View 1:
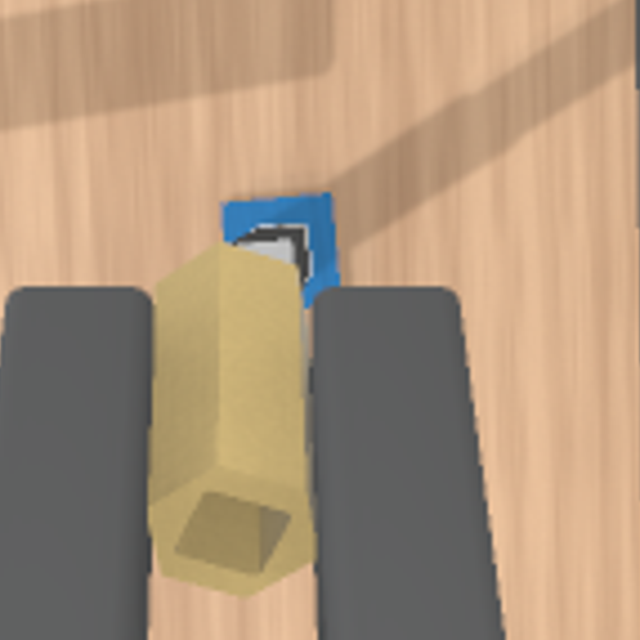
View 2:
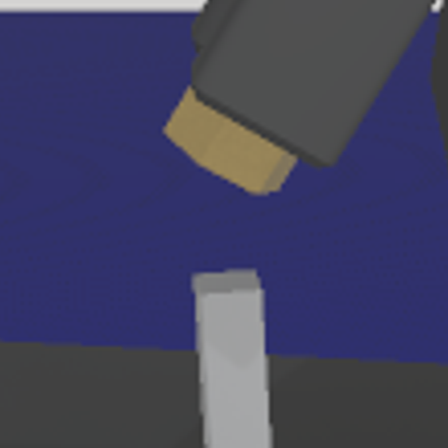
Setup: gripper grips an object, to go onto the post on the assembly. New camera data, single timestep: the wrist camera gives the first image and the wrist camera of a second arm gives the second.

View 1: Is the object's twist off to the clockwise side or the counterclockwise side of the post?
clockwise
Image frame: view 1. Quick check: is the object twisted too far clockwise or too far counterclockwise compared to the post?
clockwise
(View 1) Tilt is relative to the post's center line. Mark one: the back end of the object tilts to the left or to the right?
right
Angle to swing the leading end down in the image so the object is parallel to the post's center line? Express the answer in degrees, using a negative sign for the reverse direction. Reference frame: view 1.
34
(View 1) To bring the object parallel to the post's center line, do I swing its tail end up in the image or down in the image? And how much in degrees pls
up, 34°
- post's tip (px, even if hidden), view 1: (240, 296)
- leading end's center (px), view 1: (232, 305)
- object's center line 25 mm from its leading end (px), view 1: (232, 516)
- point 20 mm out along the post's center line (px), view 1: (227, 310)
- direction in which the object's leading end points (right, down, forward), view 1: [0.00, -0.66, 0.76]
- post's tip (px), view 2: (227, 282)
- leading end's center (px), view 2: (219, 162)
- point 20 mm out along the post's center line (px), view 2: (215, 91)
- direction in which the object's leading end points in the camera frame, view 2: [-0.49, 0.85, 0.21]
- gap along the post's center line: 12.6 mm
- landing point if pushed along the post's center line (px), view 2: (227, 282)
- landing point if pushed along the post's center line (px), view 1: (240, 296)
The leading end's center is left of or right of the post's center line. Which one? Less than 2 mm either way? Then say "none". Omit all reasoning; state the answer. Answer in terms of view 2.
none
